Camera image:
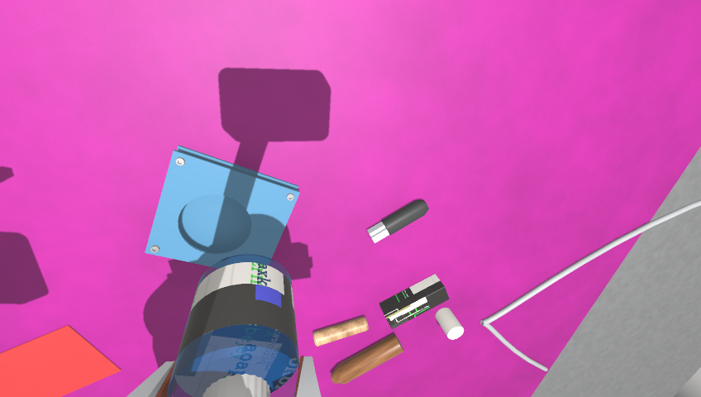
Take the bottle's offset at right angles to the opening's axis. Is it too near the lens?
Yes
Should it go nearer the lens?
No
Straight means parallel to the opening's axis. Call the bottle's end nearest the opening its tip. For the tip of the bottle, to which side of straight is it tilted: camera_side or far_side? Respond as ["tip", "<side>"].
["tip", "camera_side"]
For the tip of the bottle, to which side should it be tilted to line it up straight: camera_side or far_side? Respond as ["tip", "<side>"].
["tip", "far_side"]
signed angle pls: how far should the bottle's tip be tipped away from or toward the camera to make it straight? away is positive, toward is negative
+2°
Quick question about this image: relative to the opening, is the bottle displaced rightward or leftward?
It's displaced rightward.
